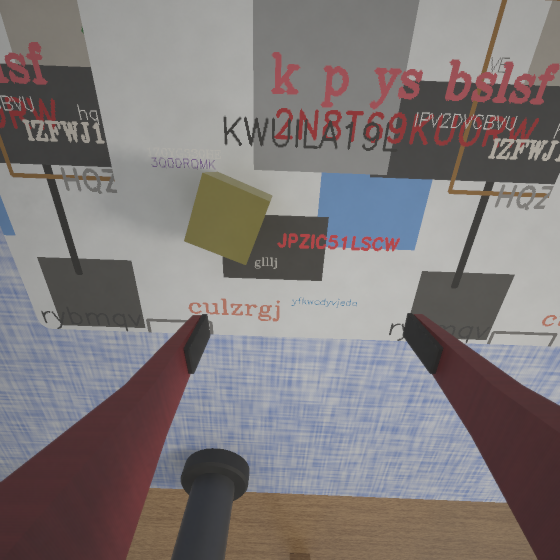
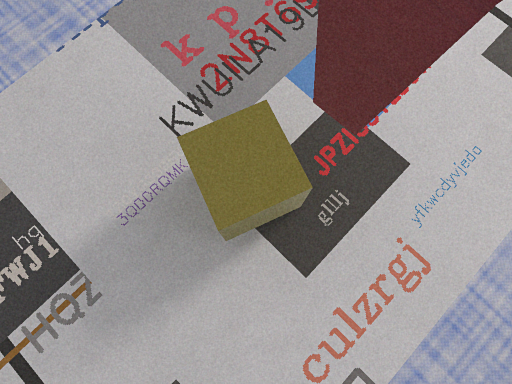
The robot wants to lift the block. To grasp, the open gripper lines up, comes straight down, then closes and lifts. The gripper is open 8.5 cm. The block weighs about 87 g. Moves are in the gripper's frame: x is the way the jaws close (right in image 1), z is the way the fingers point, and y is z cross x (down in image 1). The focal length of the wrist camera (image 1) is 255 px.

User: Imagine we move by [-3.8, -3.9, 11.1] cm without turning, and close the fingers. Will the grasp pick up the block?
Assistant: Yes.

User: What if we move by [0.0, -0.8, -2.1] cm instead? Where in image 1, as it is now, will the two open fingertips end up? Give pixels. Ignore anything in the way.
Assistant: [191, 339] and [434, 339]

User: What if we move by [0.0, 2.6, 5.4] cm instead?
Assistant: [235, 312] and [361, 311]
